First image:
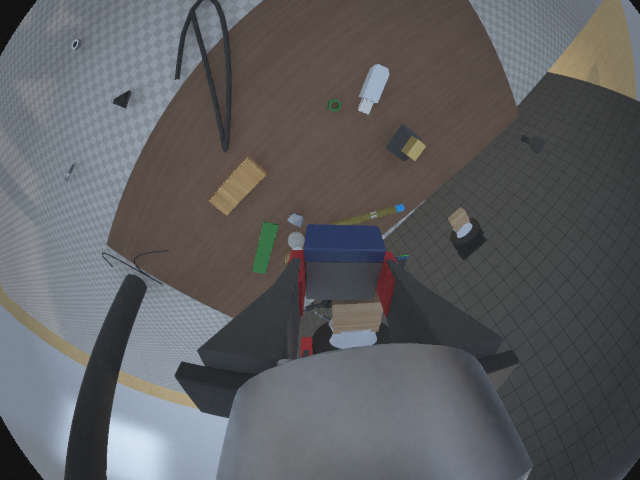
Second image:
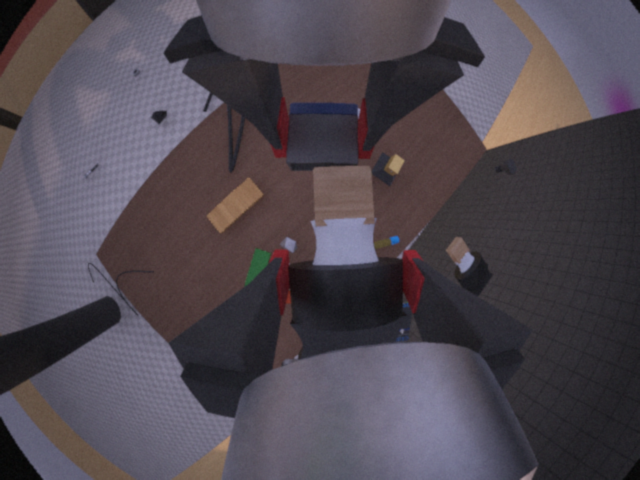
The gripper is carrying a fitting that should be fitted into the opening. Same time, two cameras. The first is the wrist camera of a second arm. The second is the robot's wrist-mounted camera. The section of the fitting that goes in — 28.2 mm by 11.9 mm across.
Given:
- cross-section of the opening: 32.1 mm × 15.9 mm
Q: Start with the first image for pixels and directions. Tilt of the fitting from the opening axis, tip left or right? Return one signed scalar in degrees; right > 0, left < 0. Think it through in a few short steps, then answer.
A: Tip at (357, 295)
50 mm back along its center line: (353, 342)
If it were straight, that would be at (348, 339)
The difference has a component of 4.9 px right
At about 1.42 px/mm, that's 4.9 / 1.42 = 3.5 mm
Its back end leans asin(3.5 / 50) = 4° that way, so its tip points left
Answer: -4

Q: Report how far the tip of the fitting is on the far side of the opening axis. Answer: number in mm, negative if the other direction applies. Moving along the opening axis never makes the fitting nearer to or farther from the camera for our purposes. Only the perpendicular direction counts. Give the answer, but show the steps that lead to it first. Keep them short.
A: The first image: tip at (357, 295), opening at (339, 286)
The second image: tip at (341, 169), opening at (322, 167)
Let g be the gap along the axis, d the offset away from the first image's camera, and s the offset to the right in the first image
s ≈ 10.6 mm
In the first image it looks 4.2 mm out along the axis: 0.67 g - 0.74 d + 0.04 s = 4.2
In the second image it looks 0.7 mm out along the axis: 0.97 g + 0.23 d - 0.05 s = 0.7
Solving: g = 2.0 mm, d = -3.3 mm
Answer: -3.3

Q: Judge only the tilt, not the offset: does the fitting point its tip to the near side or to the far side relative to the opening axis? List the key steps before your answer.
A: Tip at (357, 295)
50 mm back along its center line: (353, 342)
If it were straight, that would be at (348, 339)
The difference has a component of 1.7 px to the near side
At about 1.21 px/mm, that's 1.7 / 1.21 = 1.4 mm
Its back end leans asin(1.4 / 50) = 2° that way, so its tip points to the far side
Answer: far side
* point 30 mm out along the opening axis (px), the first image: (336, 317)
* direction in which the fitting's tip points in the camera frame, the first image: [-0.01, -0.83, -0.55]
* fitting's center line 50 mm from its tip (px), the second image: (346, 268)
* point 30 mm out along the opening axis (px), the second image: (321, 223)
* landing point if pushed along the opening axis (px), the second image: (341, 165)
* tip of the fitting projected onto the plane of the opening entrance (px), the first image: (358, 293)
